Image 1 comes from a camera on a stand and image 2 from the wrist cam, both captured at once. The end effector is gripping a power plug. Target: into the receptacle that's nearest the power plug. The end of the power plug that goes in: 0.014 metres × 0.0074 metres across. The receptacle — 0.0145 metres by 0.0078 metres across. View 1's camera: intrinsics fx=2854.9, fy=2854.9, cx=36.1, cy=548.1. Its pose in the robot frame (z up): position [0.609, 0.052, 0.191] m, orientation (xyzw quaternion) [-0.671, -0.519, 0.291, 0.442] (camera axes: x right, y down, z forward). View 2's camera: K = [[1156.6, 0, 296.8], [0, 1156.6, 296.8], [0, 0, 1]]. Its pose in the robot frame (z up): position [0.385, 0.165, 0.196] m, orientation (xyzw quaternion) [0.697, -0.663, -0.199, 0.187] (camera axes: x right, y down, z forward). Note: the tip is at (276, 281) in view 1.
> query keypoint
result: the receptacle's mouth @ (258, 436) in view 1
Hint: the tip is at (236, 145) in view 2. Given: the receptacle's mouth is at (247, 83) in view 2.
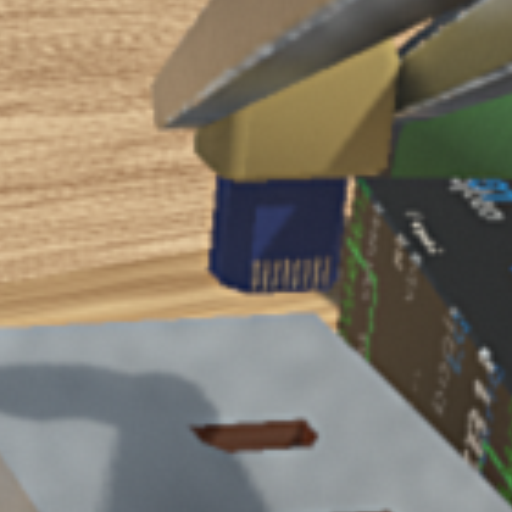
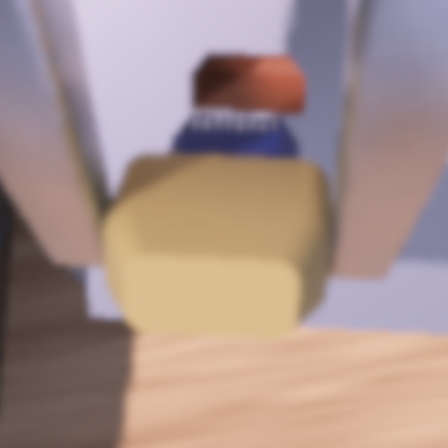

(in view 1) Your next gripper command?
It's lined up and straight, so slide it straight in.
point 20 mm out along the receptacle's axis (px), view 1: (276, 273)
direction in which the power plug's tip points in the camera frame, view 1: [-0.06, 0.89, 0.44]
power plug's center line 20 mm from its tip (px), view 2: (221, 231)
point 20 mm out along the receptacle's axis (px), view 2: (235, 150)
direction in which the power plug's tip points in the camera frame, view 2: [0.02, -0.52, 0.85]
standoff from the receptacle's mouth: 19.1 mm
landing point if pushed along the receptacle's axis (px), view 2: (247, 82)
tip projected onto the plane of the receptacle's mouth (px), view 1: (259, 436)
